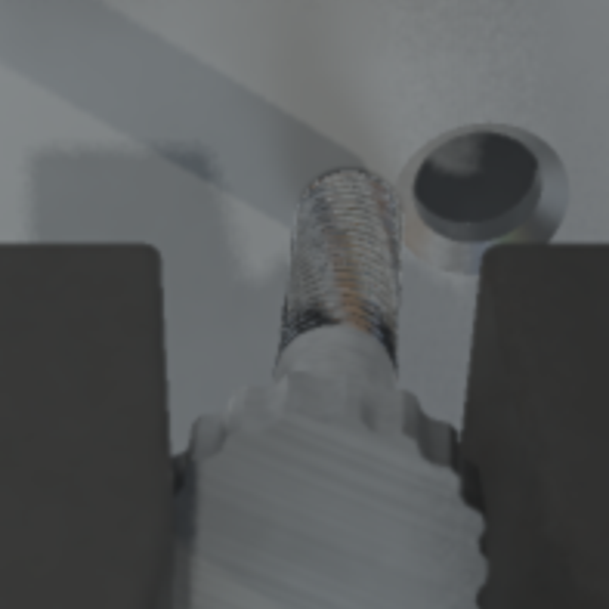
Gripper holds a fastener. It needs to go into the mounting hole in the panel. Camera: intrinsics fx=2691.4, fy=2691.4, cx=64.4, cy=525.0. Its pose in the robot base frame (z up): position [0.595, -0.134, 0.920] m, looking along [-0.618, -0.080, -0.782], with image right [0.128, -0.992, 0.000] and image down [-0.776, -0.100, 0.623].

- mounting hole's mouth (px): (480, 200)
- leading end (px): (349, 219)
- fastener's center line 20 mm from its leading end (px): (334, 384)
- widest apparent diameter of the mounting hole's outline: 133 px
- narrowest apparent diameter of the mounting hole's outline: 110 px
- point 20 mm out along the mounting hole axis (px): (529, 416)
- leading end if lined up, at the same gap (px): (483, 215)
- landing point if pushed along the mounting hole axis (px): (346, 204)

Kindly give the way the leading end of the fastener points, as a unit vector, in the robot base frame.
[-0.14, -0.14, -0.98]

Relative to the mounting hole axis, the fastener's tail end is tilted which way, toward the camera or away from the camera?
toward

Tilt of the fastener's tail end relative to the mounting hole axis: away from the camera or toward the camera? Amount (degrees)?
toward, 10°

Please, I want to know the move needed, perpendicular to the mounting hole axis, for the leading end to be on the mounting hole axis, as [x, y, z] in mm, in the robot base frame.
[1.2, -7.2, 0.0]

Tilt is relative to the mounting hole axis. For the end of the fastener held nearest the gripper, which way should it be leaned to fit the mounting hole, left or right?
right

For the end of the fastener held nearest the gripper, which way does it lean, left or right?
left

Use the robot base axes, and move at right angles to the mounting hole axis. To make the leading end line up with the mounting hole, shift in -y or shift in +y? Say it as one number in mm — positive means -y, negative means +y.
7
